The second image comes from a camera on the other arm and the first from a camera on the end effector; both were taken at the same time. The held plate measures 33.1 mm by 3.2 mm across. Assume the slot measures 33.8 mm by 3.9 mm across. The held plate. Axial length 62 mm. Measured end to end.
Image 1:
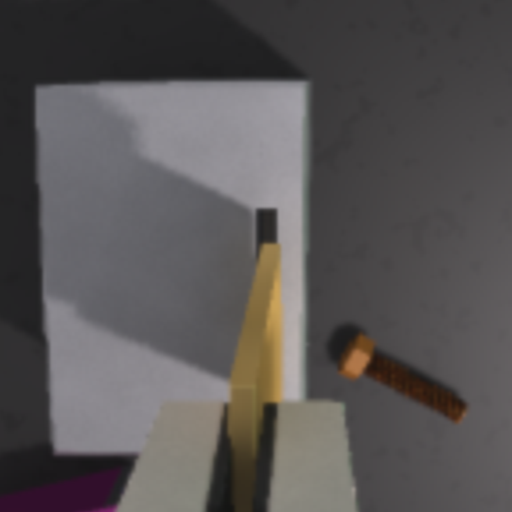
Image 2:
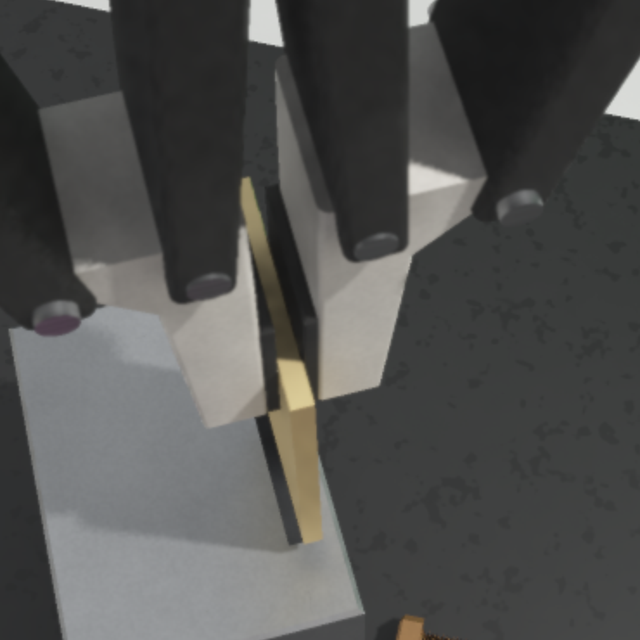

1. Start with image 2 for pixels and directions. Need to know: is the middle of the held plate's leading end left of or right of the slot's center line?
right

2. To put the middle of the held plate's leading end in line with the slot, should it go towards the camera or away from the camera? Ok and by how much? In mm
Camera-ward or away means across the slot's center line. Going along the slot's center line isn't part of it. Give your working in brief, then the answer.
Image 2: tip at [288, 451], slot at [276, 457]
Image 1: tip at [272, 331], slot at [265, 298]
Let g be the gap along the axis, d the offset away from image 2's camera, and s the offset to the right in image 2
s ≈ 2.2 mm
In image 2 it looks 0.8 mm out along the axis: 0.44 g + 0.9 d - 0.01 s = 0.8
In image 1 it looks 5.4 mm out along the axis: 0.22 g - 0.97 d - 0.11 s = 5.4
Solving: g = 9.4 mm, d = -3.7 mm
Answer: away, 3.7 mm

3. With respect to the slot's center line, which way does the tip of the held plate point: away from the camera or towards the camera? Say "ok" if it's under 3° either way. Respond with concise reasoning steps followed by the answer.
Tip at [288, 451]
50 mm back along its center line: [273, 328]
If it were straight, that would be at [267, 290]
The difference has a component of 37.3 px towards the camera
At about 6.26 px/mm, that's 37.3 / 6.26 = 6.0 mm
Its back end leans asin(6.0 / 50) = 7° that way, so its tip points away from the camera
Answer: away

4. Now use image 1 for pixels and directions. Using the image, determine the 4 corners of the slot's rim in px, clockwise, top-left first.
[255, 208], [276, 208], [276, 385], [255, 385]

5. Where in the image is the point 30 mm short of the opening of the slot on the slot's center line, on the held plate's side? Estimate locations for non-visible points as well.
[256, 338]

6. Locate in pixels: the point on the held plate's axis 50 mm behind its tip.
[251, 461]

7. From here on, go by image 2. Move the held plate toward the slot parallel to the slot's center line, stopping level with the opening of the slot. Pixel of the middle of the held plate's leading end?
[291, 474]

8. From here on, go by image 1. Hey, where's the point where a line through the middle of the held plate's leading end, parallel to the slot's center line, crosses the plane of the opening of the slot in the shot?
[275, 319]
